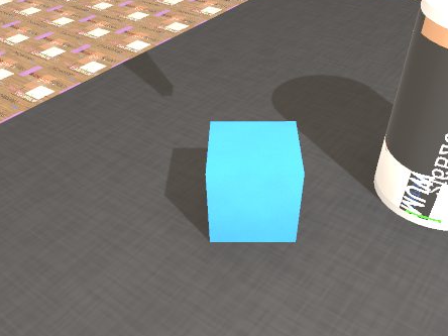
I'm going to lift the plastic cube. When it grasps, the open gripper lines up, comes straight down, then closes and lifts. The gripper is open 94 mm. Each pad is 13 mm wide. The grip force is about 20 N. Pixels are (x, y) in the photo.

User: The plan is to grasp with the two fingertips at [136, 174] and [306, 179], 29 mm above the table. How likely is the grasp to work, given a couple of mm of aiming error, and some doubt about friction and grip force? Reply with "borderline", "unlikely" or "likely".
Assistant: likely
